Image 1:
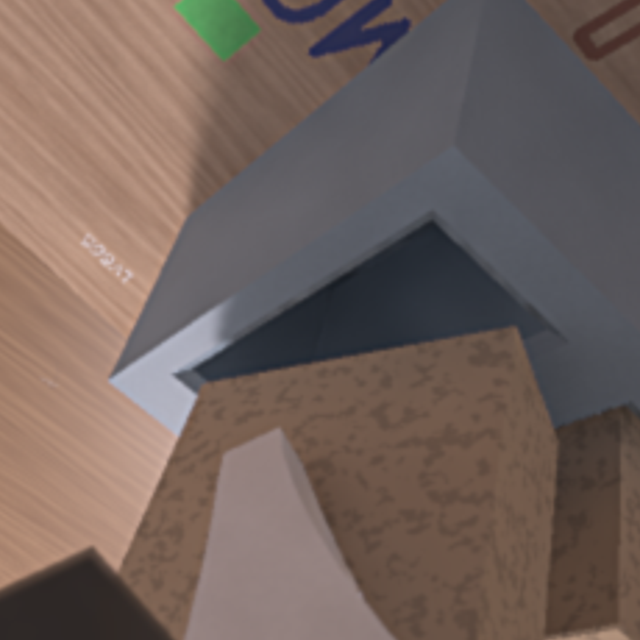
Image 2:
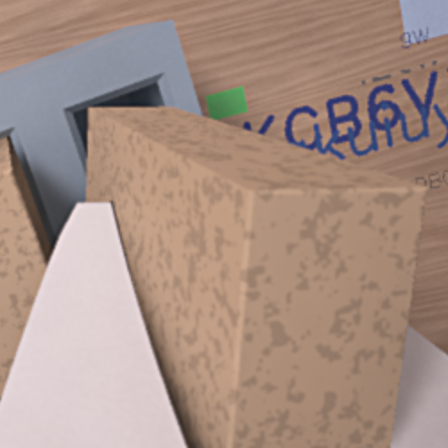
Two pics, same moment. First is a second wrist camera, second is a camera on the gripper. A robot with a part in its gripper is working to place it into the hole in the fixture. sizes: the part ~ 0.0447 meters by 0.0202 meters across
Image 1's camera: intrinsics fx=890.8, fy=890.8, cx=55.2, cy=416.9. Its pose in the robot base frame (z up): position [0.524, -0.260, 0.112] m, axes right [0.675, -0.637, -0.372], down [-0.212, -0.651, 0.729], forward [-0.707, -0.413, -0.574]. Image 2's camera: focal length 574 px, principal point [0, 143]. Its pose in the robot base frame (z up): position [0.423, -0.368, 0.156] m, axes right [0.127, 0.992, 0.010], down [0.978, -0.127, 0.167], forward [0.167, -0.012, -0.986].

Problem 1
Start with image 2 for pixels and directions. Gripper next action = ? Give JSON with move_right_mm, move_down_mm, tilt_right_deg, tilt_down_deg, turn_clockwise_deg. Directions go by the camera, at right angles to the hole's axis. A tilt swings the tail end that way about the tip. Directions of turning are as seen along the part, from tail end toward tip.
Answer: {"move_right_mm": 5.7, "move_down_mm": -2.0, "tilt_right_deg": -4, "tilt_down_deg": -1, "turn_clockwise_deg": -20}
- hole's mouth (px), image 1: [345, 360]
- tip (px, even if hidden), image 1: [367, 409]
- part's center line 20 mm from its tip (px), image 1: [339, 512]
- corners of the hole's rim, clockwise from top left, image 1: [187, 376], [430, 228], [546, 339], [284, 455]
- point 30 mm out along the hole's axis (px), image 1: [301, 525]
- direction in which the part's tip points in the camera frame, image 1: [0.40, -0.68, 0.61]
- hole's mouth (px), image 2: [145, 185]
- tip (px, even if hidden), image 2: [126, 198]
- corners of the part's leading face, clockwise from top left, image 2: [90, 108], [170, 108], [160, 282], [84, 284]
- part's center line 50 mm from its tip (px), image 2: [219, 285]
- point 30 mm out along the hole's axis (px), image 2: [184, 222]
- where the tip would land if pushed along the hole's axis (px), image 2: [122, 193]
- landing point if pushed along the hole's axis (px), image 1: [373, 385]
